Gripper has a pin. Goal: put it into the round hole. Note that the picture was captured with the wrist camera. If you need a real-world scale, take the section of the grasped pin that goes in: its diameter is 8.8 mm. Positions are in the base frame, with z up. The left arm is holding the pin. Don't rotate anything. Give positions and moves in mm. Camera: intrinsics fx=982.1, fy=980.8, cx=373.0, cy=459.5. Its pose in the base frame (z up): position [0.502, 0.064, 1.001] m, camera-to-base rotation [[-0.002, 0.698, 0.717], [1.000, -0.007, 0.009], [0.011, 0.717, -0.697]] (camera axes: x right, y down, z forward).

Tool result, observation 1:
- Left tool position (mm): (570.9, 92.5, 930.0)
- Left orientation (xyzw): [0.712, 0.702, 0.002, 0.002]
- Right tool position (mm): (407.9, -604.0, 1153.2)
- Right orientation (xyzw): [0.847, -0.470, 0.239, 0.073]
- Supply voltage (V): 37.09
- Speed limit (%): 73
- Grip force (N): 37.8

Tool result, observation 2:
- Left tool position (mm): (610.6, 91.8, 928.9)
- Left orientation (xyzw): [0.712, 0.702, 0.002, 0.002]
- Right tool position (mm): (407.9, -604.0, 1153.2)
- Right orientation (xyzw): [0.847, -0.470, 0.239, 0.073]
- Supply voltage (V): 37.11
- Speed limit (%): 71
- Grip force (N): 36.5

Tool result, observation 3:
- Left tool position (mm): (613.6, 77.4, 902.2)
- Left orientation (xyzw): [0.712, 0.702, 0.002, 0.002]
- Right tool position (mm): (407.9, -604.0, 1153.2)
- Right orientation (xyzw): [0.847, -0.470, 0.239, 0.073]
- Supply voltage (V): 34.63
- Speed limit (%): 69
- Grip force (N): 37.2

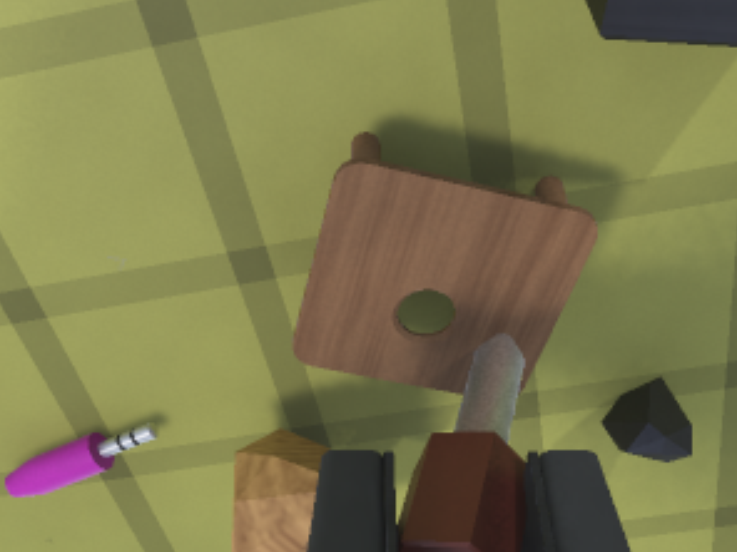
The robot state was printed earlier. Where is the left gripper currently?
(613.6, 77.4, 902.2)

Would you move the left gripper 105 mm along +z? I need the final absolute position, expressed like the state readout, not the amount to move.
(613.6, 77.4, 1007.2)
